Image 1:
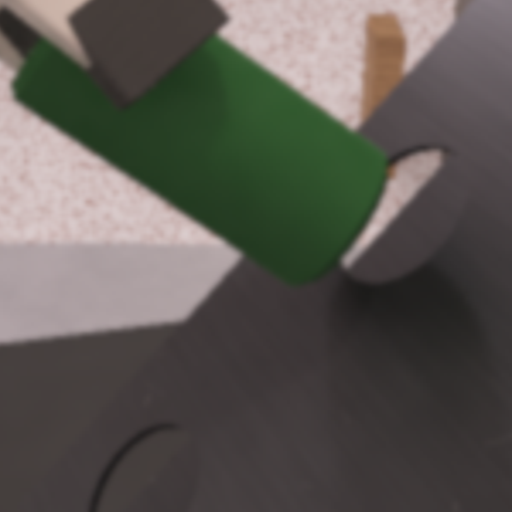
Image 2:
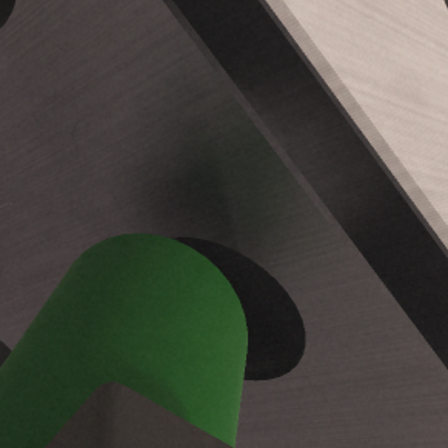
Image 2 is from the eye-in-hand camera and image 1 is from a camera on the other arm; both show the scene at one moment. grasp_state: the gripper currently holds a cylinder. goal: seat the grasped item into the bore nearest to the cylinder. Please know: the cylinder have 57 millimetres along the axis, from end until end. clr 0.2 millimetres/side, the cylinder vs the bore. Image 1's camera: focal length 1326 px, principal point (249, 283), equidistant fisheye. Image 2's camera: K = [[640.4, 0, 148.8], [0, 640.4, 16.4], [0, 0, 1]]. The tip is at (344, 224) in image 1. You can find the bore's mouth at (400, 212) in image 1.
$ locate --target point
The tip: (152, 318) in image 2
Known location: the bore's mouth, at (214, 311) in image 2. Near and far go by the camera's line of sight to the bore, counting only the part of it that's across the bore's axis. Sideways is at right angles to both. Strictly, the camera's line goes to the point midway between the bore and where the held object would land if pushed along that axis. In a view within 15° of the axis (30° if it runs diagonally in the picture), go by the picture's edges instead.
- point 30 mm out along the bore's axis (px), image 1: (284, 110)
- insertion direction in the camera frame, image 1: [0.65, 0.49, 0.58]
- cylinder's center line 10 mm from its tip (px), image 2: (133, 365)
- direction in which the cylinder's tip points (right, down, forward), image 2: [0.23, -0.13, 0.97]
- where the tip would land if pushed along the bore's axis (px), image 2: (176, 275)
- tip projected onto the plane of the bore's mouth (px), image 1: (375, 250)
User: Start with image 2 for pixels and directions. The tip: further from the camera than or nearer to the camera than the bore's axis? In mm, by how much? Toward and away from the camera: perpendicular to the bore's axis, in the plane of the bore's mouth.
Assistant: 2.4 mm nearer
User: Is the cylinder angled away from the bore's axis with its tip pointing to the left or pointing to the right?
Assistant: left
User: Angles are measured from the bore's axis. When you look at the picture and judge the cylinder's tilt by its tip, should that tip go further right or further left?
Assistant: The tip should go further right.
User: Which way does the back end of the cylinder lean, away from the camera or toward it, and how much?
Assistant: Toward the camera, 21 degrees.
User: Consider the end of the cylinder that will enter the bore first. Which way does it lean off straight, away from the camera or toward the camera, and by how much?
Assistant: Away from the camera, 21°
